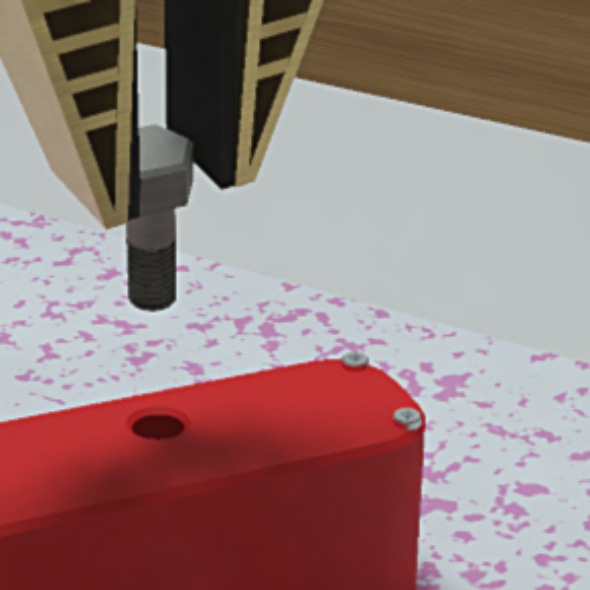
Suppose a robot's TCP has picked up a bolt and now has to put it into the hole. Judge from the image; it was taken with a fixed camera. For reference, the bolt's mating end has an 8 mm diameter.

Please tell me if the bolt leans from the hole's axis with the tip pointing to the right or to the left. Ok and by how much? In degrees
0°

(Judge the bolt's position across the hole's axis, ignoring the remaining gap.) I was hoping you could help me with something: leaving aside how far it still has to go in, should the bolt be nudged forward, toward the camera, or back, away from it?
forward

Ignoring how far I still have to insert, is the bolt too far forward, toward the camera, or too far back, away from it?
It's too far back.

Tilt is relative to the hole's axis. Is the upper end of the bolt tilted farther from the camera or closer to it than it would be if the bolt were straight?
closer
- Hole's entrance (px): (158, 422)
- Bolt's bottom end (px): (152, 297)
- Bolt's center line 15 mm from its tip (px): (150, 222)
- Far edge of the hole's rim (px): (157, 409)
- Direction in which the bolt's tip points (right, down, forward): [-0.10, 0.72, 0.69]
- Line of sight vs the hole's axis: 59°
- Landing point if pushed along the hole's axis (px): (154, 419)
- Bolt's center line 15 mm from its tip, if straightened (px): (150, 212)
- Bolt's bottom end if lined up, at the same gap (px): (155, 300)
